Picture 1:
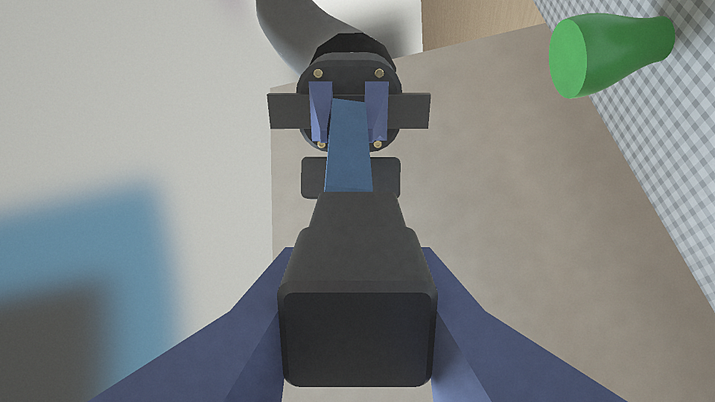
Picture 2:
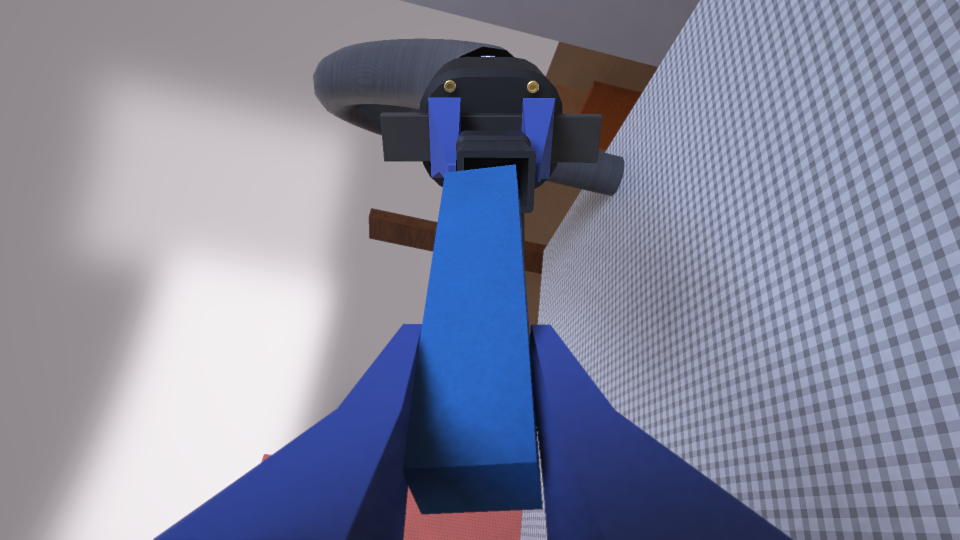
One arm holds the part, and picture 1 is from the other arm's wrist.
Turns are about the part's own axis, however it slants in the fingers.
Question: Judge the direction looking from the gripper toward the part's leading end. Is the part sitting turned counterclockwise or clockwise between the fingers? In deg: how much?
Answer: 8.4 degrees counterclockwise
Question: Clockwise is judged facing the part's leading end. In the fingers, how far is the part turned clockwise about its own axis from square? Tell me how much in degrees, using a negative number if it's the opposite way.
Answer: 8.4
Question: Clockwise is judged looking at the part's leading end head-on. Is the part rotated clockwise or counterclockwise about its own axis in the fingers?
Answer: clockwise
